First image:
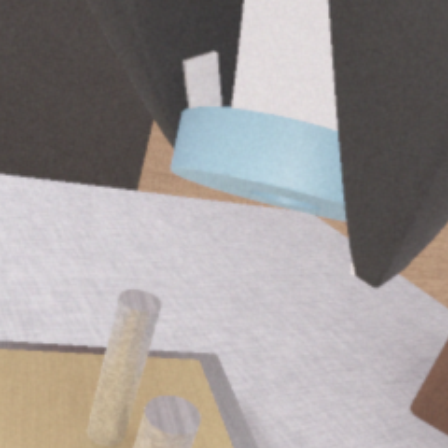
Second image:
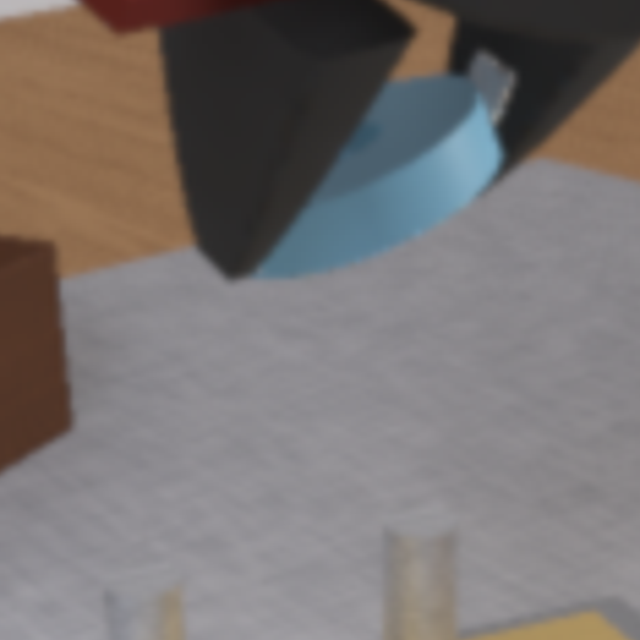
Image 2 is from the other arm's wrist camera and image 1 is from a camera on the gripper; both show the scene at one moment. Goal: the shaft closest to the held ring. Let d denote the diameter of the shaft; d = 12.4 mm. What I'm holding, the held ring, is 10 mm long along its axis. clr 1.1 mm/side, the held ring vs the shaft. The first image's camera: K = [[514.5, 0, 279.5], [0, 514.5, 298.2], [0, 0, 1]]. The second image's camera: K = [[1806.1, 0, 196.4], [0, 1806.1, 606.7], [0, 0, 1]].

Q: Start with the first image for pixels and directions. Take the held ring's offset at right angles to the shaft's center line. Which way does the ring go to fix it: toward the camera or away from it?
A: Toward the camera, 9 mm.
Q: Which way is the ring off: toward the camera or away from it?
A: Away from the camera, 9 mm.
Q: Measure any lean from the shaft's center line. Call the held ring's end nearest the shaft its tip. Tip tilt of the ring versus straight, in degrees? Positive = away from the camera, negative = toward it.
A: -18.7°
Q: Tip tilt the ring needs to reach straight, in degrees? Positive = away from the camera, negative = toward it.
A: +18.7°
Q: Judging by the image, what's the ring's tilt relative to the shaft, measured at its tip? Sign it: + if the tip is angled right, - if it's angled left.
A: 5.7°
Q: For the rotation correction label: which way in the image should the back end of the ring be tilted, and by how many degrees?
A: Right, 5.7°
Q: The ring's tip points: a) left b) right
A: b
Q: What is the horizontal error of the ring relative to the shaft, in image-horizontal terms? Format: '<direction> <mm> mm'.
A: right 8 mm
